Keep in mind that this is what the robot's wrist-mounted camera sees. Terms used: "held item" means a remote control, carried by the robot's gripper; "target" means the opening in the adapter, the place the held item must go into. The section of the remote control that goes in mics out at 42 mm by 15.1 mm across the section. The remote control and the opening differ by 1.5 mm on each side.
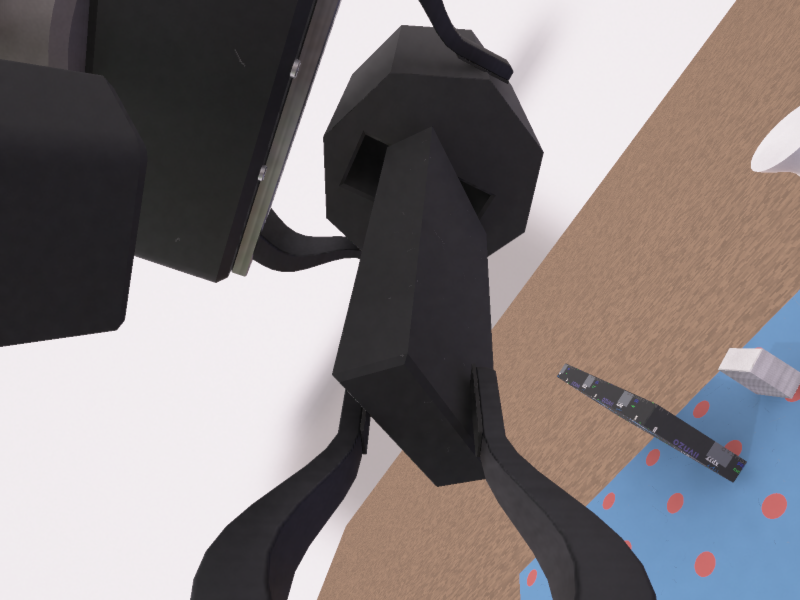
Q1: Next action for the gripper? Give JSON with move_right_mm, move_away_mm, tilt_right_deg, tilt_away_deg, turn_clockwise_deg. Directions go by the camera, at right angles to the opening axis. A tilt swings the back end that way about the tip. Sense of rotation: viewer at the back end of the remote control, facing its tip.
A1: {"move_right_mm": -7.3, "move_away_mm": 0.6, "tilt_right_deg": 3, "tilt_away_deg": -5, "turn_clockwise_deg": -36}

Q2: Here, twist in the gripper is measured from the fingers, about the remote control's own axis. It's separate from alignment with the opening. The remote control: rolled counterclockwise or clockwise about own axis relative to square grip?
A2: Counterclockwise
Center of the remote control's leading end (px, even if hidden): (439, 191)
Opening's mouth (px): (417, 190)
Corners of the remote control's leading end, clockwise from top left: (392, 147), (430, 129), (481, 230), (447, 243)
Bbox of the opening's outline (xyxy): [343, 135, 491, 239]
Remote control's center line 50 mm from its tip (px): (432, 295)
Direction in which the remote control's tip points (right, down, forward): [0.09, -0.68, 0.73]
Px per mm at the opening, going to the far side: 2.8
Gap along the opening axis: 1.9 mm
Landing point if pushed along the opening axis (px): (439, 188)
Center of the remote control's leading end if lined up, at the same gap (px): (417, 193)
